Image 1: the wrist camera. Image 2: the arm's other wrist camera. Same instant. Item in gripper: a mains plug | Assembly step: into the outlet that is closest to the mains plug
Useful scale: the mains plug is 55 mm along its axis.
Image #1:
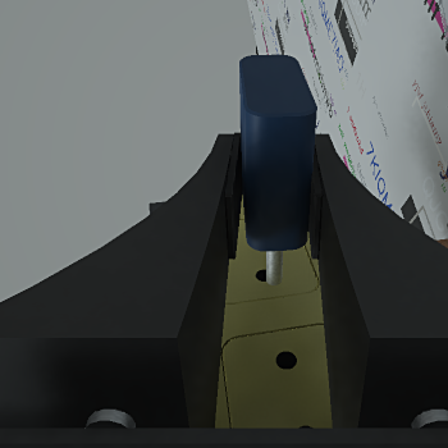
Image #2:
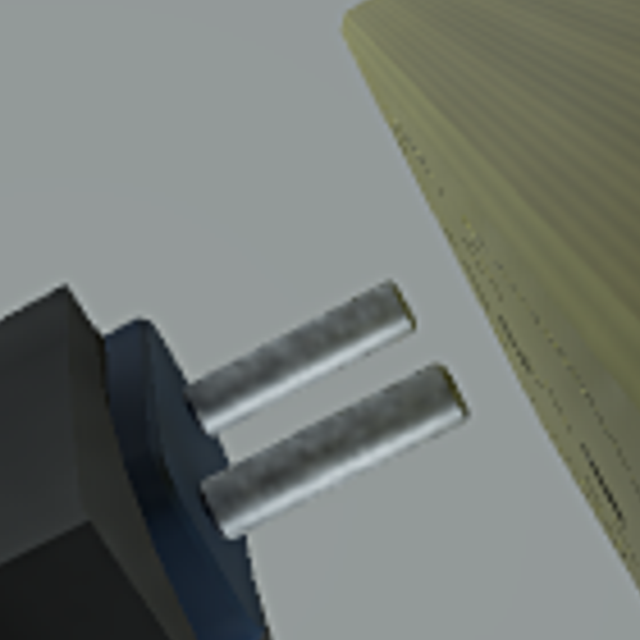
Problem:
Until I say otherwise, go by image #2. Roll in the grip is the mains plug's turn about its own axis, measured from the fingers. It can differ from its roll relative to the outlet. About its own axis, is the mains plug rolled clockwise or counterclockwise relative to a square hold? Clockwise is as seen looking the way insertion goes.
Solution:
counterclockwise

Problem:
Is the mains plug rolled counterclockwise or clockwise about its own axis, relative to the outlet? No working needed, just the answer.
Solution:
clockwise

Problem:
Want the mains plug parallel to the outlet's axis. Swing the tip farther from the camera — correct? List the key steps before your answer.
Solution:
If it were straight, the mains plug would be seen about 91° from end-on
It's seen about 89° from end-on
Its rear end leans 91 - 89 = 2° closer to the camera, so its tip points farther from the camera
Answer: no

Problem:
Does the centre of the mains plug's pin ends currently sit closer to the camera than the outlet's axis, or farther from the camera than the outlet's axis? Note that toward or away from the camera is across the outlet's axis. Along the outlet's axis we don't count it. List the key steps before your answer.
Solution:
Image #2: tip at (430, 343), outlet at (494, 312)
Image #1: tip at (270, 256), outlet at (258, 254)
Let g be the gap along the axis, d the offset away from image #2's camera, and s the offset downward in image #2
s ≈ -0.1 mm
In image #2 it looks 4.8 mm out along the axis: 1.0 g + 0.02 d = 4.8
In image #1 it looks -0.8 mm out along the axis: 0.76 g + 0.59 d - 0.28 s = -0.8
Solving: g = 5.0 mm, d = -7.8 mm
Answer: closer
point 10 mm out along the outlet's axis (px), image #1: (258, 228)
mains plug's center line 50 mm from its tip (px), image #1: (274, 99)
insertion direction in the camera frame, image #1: [-0.01, 0.87, 0.49]
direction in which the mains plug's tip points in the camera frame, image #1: [-0.02, 0.85, 0.52]
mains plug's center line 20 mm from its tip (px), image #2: (176, 473)
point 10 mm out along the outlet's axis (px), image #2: (370, 375)
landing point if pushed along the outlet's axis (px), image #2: (495, 309)
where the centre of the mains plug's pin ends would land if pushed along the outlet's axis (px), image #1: (270, 269)
